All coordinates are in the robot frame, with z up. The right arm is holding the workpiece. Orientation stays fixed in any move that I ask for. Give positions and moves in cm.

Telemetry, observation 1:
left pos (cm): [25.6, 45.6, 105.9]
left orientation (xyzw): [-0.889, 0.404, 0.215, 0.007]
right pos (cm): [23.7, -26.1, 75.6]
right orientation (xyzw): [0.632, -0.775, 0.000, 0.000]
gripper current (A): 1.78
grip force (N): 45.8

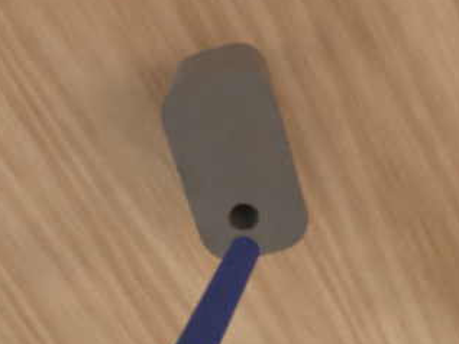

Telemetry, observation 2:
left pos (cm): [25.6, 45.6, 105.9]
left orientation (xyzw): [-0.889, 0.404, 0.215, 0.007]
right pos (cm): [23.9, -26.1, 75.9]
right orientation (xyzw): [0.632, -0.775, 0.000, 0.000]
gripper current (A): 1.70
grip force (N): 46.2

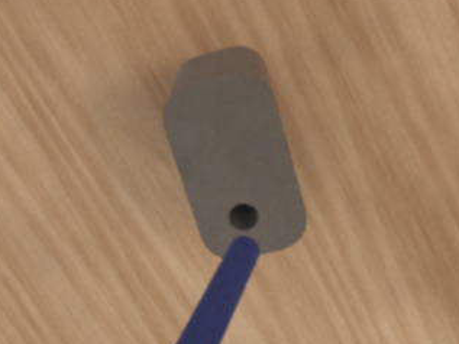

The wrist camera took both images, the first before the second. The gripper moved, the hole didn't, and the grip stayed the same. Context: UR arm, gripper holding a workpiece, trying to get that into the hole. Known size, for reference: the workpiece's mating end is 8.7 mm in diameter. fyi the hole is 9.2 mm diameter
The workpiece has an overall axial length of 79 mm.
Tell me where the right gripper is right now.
[23.9, -26.1, 75.9]
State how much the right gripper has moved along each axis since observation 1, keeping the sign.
[0.2, 0.0, 0.3]
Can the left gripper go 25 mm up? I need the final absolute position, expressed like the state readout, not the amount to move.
[25.6, 45.6, 108.4]
